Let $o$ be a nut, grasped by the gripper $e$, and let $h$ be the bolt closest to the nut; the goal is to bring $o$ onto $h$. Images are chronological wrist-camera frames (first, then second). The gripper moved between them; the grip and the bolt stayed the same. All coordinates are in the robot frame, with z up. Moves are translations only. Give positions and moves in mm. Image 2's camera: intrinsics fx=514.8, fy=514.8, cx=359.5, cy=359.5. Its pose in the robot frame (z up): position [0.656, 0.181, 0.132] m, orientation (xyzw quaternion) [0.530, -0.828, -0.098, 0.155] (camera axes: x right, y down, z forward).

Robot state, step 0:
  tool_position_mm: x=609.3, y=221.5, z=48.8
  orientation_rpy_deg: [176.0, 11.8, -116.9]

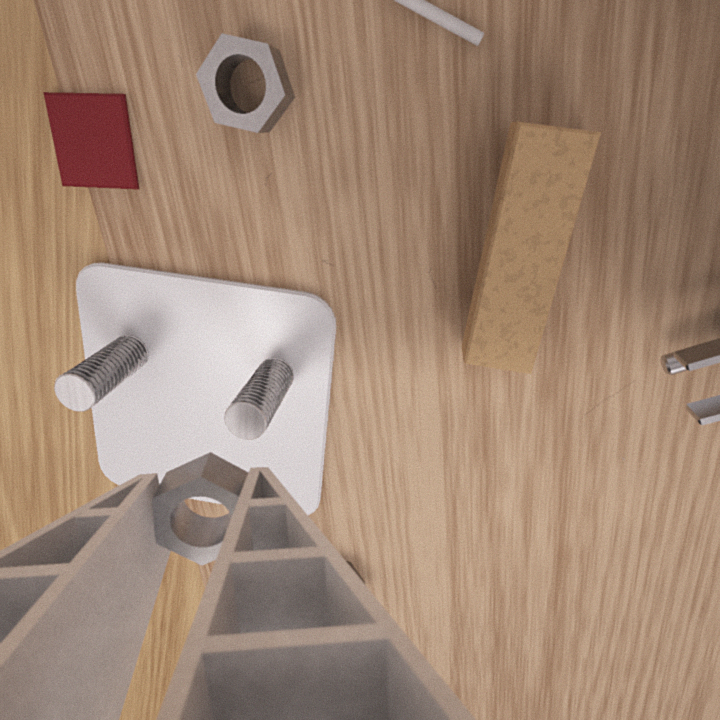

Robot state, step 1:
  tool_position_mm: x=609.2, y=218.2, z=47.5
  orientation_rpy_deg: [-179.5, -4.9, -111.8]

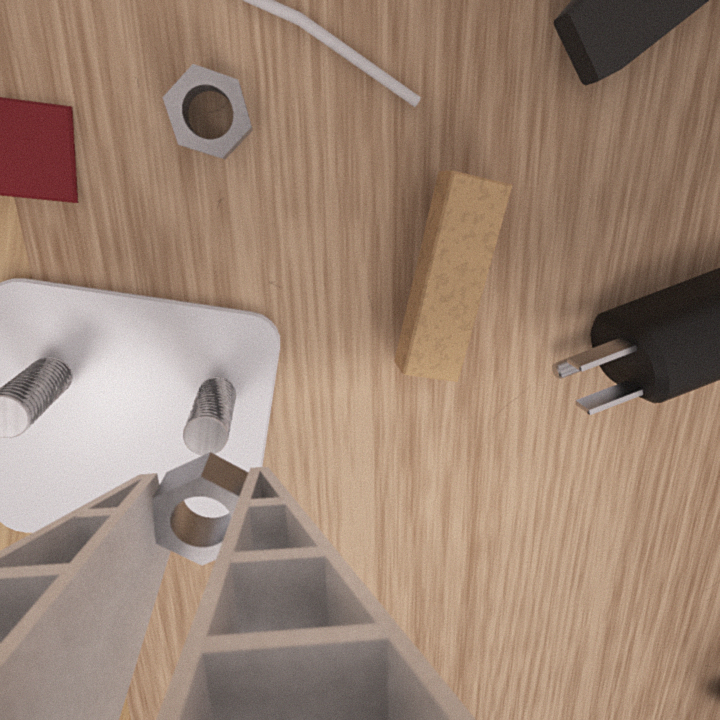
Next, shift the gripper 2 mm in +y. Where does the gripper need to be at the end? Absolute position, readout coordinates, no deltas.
x=609.2, y=220.2, z=47.5

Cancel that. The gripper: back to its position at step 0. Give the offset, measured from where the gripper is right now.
x=0.1, y=3.3, z=1.3

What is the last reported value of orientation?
[-179.5, -4.9, -111.8]
